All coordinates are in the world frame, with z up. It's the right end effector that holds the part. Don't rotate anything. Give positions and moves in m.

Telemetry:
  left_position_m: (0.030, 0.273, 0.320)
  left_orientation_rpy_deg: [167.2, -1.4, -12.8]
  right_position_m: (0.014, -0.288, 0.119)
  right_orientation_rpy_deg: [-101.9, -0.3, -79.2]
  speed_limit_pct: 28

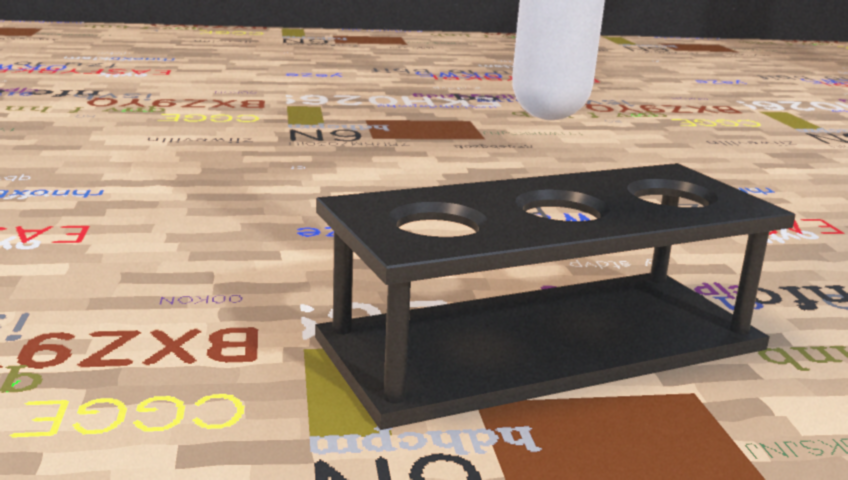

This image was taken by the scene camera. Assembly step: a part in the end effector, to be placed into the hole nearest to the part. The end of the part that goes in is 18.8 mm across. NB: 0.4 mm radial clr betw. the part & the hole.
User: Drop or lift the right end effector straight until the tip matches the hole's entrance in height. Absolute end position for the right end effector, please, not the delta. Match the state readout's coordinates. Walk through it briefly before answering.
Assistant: Now at (0.014, -0.288, 0.119)
Move by (0.000, 0.000, -0.023)
x: 0.014 + 0.000 = 0.014
y: -0.288 + 0.000 = -0.288
z: 0.119 - 0.023 = 0.096
Answer: (0.014, -0.288, 0.096)
